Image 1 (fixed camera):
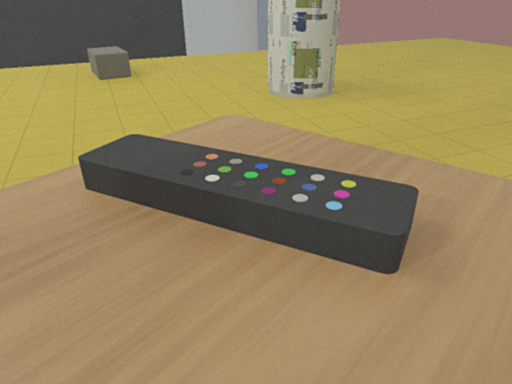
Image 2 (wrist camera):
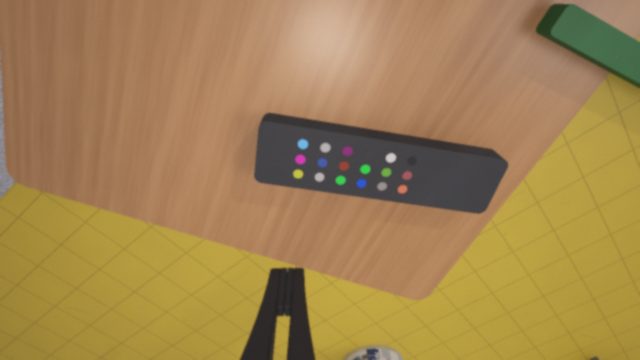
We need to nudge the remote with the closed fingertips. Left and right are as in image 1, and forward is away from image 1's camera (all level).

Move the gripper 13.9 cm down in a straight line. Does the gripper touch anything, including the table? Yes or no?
Yes
